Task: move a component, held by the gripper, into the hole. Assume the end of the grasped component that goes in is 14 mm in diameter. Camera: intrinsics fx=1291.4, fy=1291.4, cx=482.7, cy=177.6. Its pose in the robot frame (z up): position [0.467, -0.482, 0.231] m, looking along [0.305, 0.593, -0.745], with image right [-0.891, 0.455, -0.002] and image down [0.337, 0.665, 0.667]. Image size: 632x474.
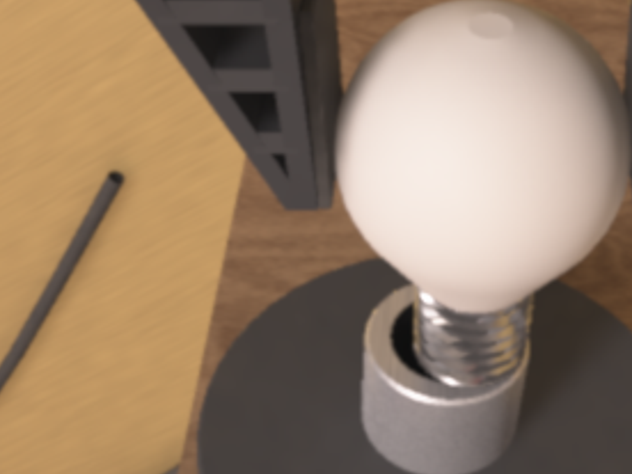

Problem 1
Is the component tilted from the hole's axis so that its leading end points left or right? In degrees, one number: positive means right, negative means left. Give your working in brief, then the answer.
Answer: Leading end at (470, 347)
30 mm back along its center line: (482, 163)
If it were straight, that would be at (493, 164)
The difference has a component of 11.5 px left
At about 9.32 px/mm, that's 11.5 / 9.32 = 1.2 mm
Its rear end leans asin(1.2 / 30) = 2° that way, so its leading end points right
=> 2

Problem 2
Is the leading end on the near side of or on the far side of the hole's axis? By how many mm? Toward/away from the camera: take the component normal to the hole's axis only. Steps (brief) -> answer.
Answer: Leading end at (470, 347), hole at (447, 337)
Gap along the axis ≈ 1.6 mm
Pushed straight in, it lands at (469, 355)
Its miss has a component of 15.8 px to the near side
Scale that way ≈ 6.14 px/mm
Offset = 15.8 / 6.14 = 2.6 mm
=> 2.6 mm to the near side

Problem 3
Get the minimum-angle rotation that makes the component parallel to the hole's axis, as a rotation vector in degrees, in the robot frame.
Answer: [0, 0, -2]

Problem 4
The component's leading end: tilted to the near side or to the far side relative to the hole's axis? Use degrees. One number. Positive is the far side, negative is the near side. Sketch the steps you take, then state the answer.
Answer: If it were straight, the component would be seen about 41° from end-on
It's seen about 41° from end-on
Its rear end leans 41 - 41 = 0°
=> 0

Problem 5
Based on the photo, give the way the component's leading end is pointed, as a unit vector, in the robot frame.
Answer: [0.50, 0.87, 0.00]

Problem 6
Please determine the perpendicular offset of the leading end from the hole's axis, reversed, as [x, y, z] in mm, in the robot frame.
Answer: [2.3, -1.5, -2.8]

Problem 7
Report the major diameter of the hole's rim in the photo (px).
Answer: 116

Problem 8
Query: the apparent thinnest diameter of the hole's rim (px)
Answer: 88

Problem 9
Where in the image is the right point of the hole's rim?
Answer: (505, 344)

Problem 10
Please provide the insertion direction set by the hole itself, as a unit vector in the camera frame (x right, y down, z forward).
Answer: [-0.09, 0.74, 0.66]

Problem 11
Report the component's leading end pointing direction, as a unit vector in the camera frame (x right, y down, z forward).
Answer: [-0.05, 0.75, 0.66]
